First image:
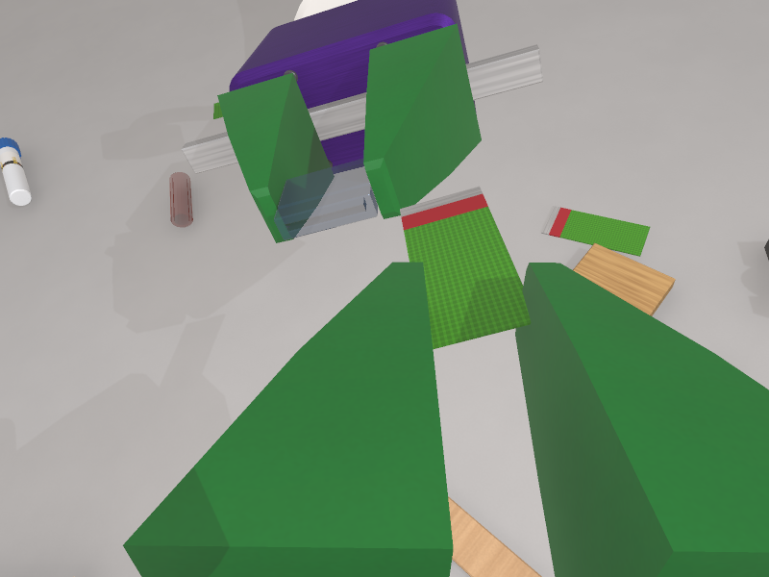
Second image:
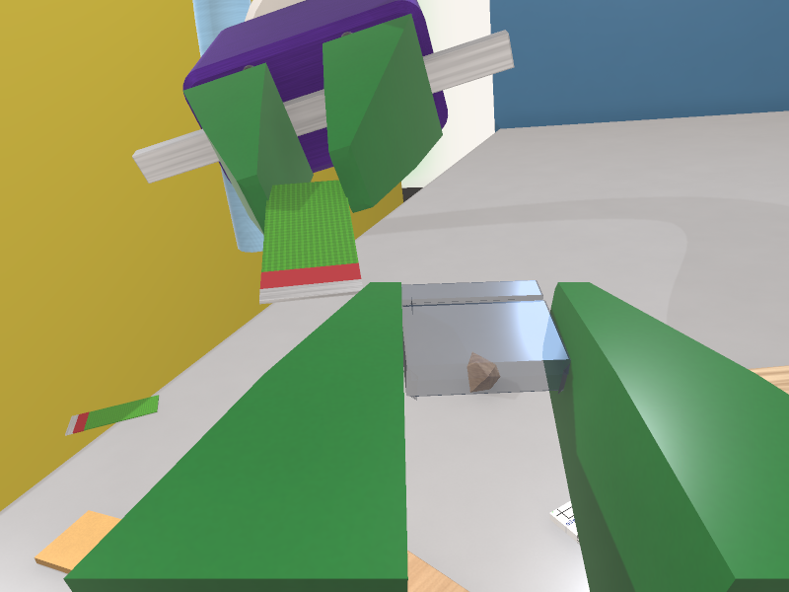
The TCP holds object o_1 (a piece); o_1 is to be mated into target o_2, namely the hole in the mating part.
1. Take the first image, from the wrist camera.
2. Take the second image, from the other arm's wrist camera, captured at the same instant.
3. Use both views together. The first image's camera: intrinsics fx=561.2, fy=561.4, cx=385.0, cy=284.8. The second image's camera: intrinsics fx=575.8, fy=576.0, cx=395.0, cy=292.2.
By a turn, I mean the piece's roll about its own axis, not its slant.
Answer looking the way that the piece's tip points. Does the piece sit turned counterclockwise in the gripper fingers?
Yes

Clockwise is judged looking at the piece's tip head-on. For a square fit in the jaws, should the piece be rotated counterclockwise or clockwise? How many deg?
16° counterclockwise
